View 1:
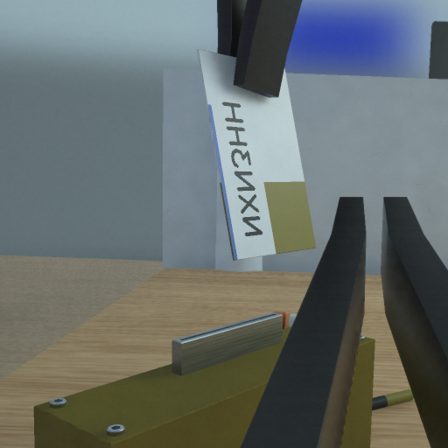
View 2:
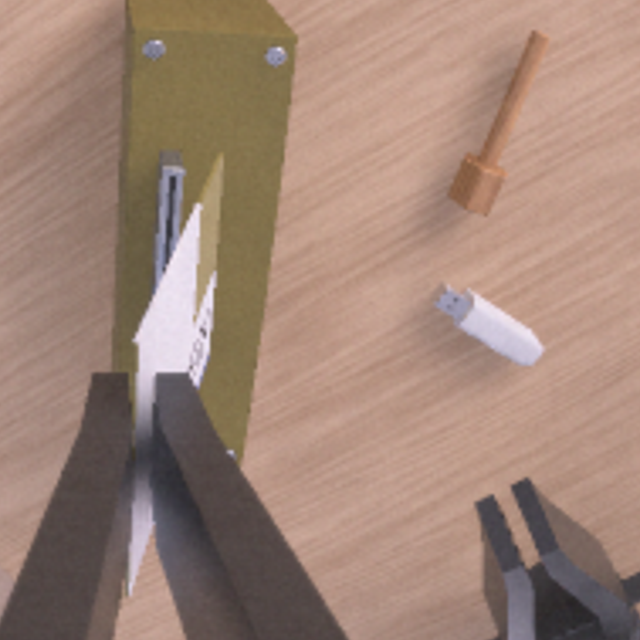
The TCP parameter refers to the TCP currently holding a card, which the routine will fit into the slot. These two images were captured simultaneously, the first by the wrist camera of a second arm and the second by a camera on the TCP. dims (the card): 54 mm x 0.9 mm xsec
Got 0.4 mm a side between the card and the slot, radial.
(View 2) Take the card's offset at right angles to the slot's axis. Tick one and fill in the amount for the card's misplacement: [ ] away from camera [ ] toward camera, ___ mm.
Toward camera, 16.1 mm
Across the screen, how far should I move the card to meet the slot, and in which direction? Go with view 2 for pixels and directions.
12.5 mm to the left
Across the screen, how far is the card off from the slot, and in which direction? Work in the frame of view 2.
12.5 mm to the right
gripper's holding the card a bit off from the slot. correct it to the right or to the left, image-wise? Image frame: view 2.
to the left
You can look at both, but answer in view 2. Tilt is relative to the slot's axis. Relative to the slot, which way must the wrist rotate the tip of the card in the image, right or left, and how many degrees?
Left, 15 degrees
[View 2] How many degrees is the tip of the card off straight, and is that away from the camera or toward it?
4°, away from the camera
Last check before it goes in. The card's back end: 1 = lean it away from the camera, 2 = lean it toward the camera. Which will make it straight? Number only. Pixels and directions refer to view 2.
1
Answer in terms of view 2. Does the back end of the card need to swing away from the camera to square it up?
Yes
